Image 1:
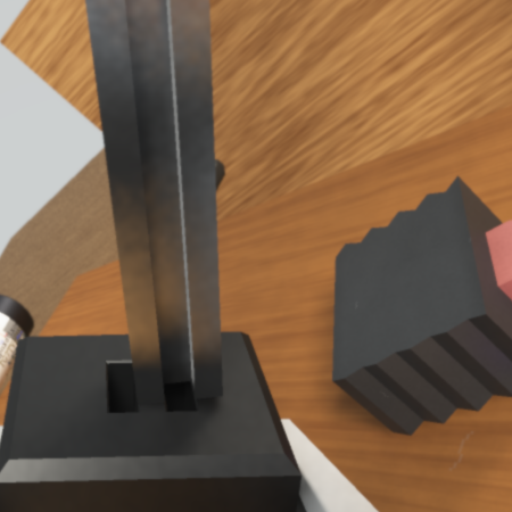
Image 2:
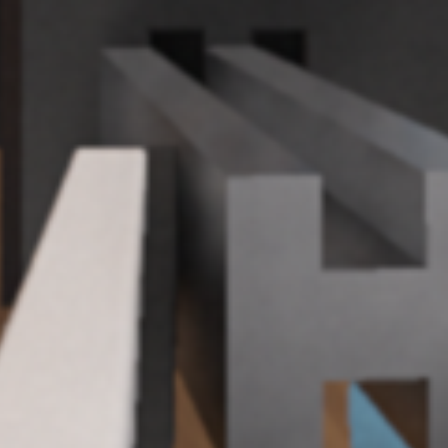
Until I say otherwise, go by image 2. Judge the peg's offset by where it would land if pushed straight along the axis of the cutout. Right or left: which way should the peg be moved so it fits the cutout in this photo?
right
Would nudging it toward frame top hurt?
No
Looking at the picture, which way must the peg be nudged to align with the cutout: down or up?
Up
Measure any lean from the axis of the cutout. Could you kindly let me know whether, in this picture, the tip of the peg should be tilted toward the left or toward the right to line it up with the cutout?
The tip should be tilted toward the right.
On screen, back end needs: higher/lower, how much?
Lower, 5°
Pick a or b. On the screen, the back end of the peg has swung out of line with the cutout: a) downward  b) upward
b
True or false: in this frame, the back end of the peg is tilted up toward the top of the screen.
True
